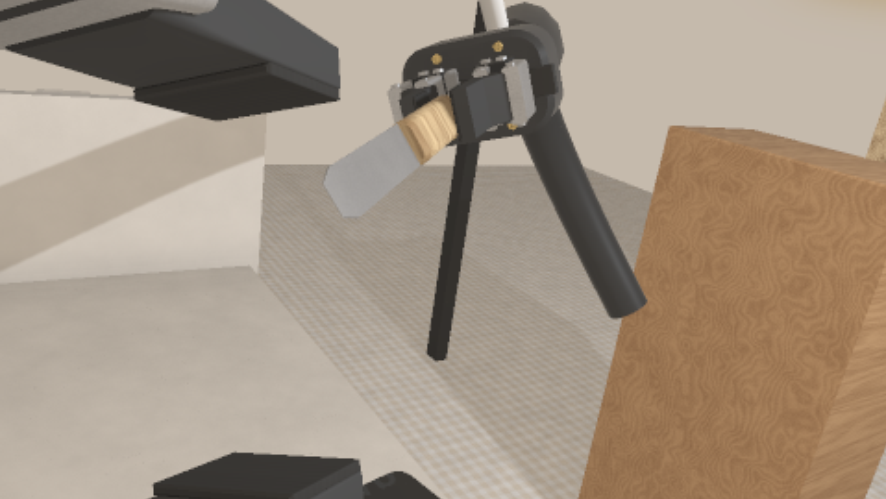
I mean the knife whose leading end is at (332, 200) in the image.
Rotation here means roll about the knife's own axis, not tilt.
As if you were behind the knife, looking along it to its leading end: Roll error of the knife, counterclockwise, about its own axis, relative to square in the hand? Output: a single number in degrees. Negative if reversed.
-18
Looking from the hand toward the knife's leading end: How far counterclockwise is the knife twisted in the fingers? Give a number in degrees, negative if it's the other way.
-18
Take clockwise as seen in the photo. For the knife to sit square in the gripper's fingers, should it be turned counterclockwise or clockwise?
Clockwise
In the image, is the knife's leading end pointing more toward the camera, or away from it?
Toward
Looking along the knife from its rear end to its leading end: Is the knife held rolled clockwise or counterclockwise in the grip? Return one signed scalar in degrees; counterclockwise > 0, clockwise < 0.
-18
